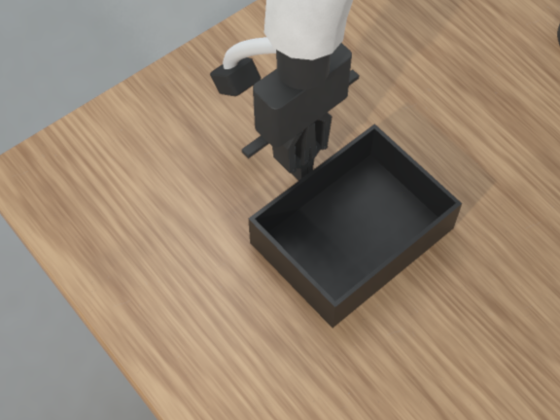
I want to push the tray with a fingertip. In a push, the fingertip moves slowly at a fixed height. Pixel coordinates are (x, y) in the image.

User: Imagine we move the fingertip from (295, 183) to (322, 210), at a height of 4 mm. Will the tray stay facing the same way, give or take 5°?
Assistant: Yes.
